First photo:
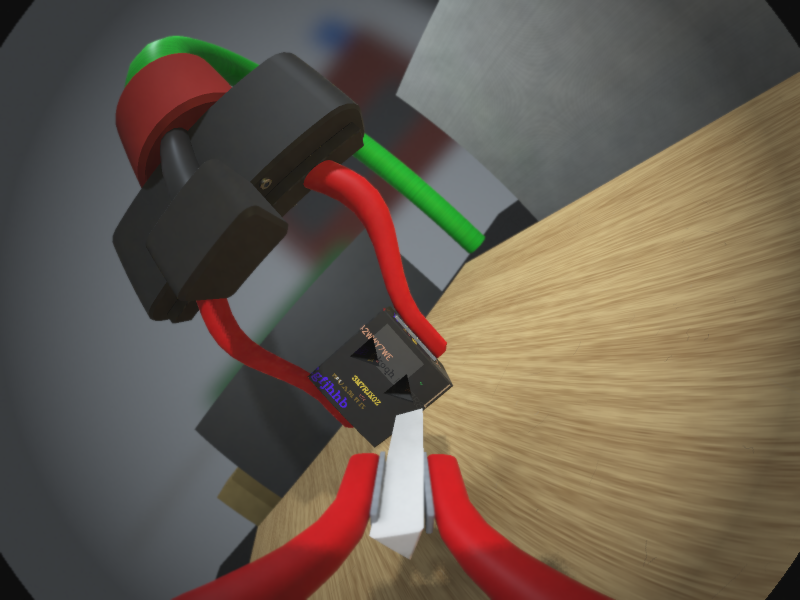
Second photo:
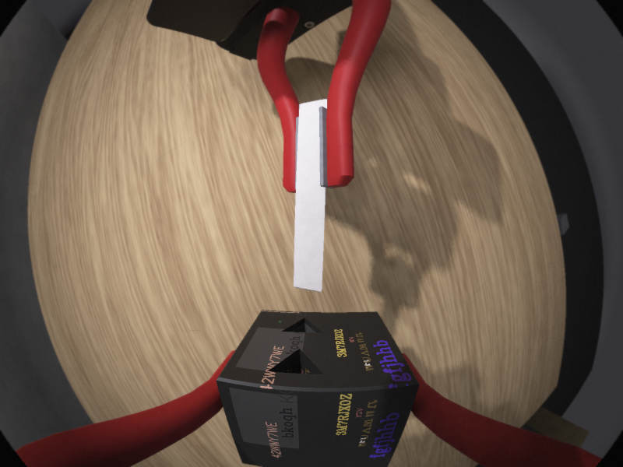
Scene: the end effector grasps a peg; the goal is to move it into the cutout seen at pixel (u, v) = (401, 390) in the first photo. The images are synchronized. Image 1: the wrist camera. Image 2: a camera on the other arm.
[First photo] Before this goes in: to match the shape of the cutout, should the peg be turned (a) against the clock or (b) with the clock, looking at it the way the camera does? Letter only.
a
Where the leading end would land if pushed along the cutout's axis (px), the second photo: (311, 316)
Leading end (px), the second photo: (311, 287)

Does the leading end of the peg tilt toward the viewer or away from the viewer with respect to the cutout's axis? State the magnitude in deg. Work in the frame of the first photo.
0.0°
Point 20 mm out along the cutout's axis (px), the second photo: (303, 255)
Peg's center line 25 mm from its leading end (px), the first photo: (408, 456)
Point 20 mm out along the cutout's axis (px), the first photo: (398, 411)
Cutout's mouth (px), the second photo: (303, 327)
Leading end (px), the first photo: (411, 418)

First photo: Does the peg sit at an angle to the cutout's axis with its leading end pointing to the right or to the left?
Right

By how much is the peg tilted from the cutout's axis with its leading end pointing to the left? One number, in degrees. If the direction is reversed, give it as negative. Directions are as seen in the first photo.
-1.9
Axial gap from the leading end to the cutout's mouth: 9 mm
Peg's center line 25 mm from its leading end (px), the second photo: (313, 201)
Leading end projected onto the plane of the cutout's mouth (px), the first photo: (411, 408)
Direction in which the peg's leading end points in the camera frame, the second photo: [-0.03, 1.00, 0.09]
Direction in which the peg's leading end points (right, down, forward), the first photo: [0.07, 0.00, 1.00]

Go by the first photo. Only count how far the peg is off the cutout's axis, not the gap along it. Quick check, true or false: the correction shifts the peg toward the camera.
True

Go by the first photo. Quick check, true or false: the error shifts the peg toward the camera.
False
